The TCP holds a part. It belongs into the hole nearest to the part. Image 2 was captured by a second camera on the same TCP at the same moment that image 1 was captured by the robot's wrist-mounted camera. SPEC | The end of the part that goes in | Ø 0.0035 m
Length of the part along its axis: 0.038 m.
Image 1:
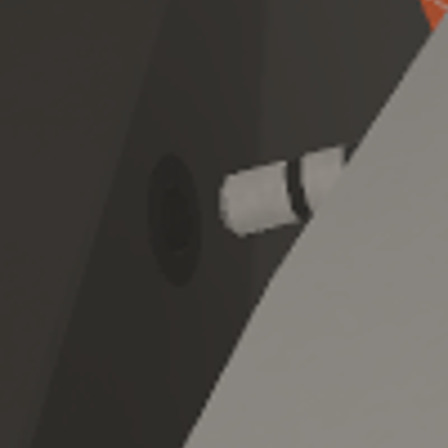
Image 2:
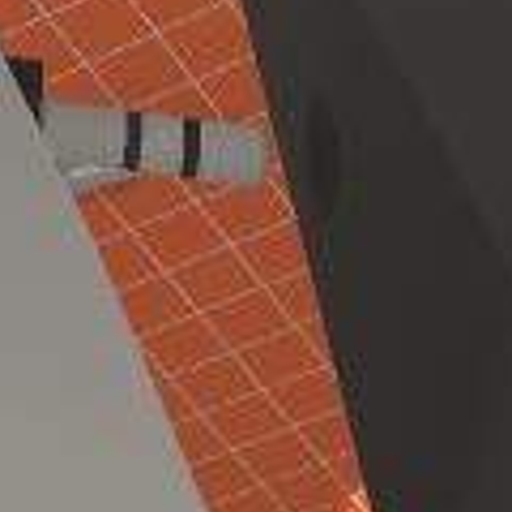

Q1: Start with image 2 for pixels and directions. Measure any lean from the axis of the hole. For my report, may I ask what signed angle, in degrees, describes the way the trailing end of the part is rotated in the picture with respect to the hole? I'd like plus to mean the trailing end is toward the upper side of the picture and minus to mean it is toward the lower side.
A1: +5.8°
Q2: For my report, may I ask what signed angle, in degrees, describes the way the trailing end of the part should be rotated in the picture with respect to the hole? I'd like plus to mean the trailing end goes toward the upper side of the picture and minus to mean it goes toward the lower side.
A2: -5.8°
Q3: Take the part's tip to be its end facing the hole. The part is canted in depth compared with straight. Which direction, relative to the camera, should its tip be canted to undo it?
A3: Away from the camera
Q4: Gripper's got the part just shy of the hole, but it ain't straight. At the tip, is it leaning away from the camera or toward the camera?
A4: Toward
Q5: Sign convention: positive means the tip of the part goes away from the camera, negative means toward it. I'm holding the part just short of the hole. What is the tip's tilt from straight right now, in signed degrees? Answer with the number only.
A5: -4.3
